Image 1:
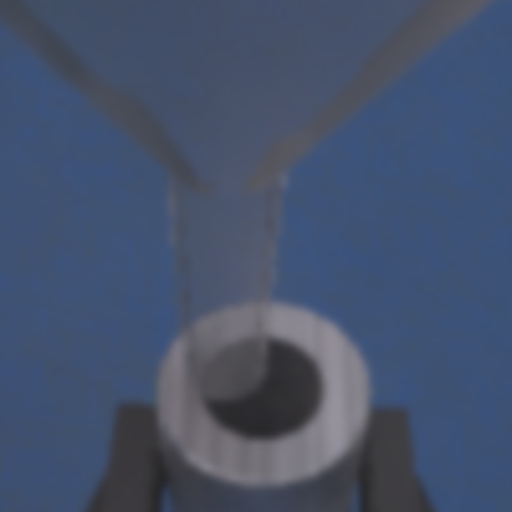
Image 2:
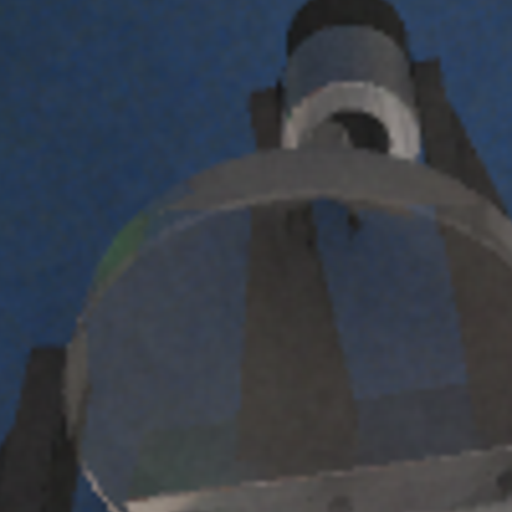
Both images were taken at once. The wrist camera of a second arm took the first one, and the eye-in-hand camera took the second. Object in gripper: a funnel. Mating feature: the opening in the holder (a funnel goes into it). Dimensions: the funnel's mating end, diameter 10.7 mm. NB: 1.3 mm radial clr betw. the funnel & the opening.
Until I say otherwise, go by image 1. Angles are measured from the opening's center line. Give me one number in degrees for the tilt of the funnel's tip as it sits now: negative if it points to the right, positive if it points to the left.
+2°
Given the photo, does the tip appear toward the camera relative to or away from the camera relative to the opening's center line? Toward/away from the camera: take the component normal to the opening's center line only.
away
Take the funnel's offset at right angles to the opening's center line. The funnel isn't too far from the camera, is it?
Yes, it is.
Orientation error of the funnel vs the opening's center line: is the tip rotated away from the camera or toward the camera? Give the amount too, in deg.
toward, 8°
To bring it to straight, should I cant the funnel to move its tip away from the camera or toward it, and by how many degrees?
Tip away from the camera, 8°
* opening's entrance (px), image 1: [262, 386]
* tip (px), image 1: [223, 369]
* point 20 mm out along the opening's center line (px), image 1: [264, 269]
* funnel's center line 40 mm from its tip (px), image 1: [227, 50]
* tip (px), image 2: [323, 142]
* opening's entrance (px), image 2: [350, 144]
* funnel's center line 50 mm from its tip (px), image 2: [321, 309]
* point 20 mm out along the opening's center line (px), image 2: [353, 215]
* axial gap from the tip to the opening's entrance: 1 mm
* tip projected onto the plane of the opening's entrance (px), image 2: [323, 139]
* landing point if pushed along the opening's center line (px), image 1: [223, 372]
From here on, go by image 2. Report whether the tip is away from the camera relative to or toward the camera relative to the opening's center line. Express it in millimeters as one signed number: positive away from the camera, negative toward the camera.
-1
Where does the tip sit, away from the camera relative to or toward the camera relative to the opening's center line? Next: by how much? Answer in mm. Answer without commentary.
toward, 1 mm
